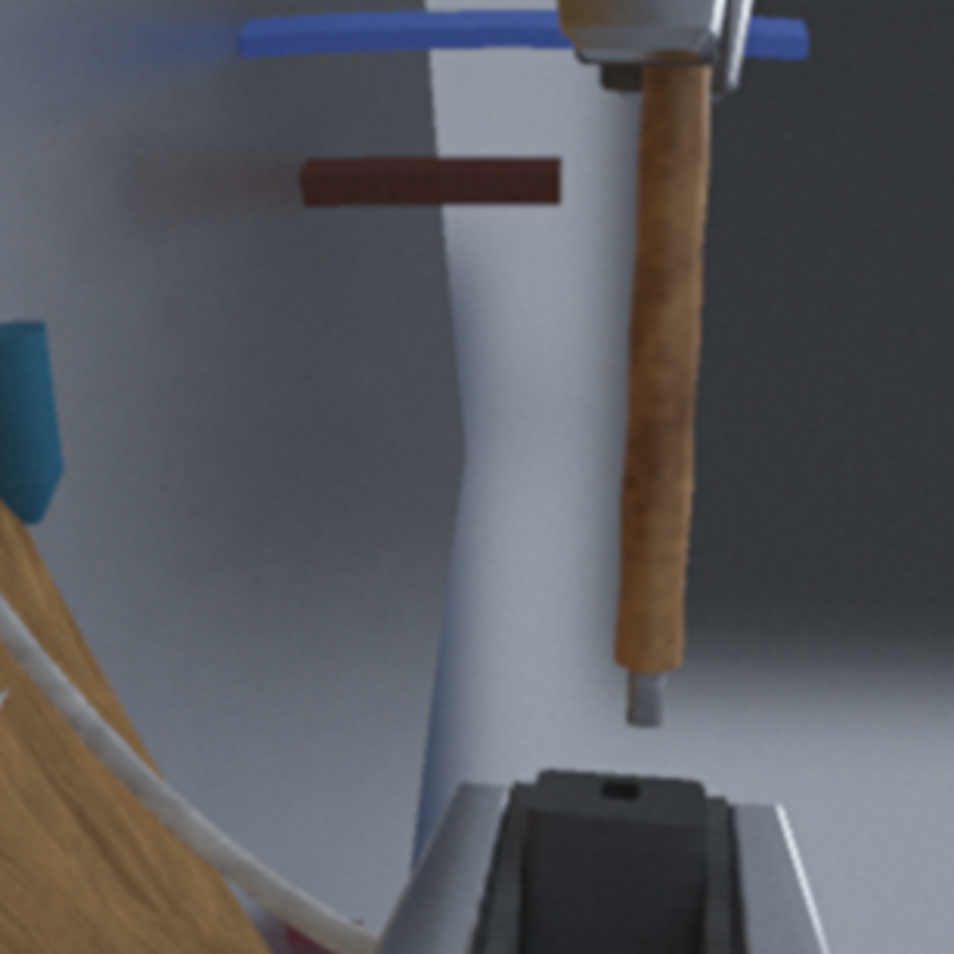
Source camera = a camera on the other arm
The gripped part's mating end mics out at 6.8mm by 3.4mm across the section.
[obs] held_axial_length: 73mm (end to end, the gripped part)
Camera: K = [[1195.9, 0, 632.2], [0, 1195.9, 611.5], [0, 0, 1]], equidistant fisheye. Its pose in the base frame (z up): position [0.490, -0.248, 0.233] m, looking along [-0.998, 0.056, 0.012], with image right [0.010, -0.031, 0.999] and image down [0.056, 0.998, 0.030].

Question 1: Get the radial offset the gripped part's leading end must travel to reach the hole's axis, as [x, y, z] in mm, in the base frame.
[-4.0, -0.2, -1.7]

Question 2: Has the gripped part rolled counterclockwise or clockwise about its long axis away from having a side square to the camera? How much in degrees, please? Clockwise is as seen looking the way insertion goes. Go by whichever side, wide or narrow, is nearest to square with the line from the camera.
counterclockwise, 1 degree

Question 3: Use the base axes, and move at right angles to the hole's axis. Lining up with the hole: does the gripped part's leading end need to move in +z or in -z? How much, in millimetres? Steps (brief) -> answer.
Move right ≈ -1.8 mm, along [0.02, 0.04, 1.00]
Move away from the camera ≈ 3.9 mm, along [-1.00, -0.04, 0.02]
z: -1.8 × 1.0 + 3.9 × 0.02 = -1.7 mm
Answer: -z, 1.7 mm

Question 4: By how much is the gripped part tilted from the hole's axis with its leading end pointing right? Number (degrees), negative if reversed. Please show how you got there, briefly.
Leading end at [644, 716]
50 mm back along its center line: [671, 170]
If it were straight, that would be at [684, 186]
The difference has a component of 13.4 px left
At about 11.03 px/mm, that's 13.4 / 11.03 = 1.2 mm
Its tail end leans asin(1.2 / 50) = 1° that way, so its leading end points right
Answer: 1

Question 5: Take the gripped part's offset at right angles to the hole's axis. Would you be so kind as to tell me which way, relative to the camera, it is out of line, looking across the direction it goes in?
Toward the camera

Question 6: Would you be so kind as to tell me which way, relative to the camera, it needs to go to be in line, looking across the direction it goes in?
Away from the camera

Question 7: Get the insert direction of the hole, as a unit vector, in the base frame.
[-0.04, 1.00, -0.04]

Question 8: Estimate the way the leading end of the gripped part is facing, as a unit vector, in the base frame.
[-0.18, 0.98, -0.02]

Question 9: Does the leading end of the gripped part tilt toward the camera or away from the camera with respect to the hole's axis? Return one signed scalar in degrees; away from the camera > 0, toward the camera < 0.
8

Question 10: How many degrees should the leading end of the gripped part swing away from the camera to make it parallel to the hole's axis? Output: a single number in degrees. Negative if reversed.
-8

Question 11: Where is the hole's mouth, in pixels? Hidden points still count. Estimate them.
[620, 790]

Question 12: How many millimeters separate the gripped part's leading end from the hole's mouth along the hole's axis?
8.3 mm

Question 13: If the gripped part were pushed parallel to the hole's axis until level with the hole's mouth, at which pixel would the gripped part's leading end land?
[637, 801]
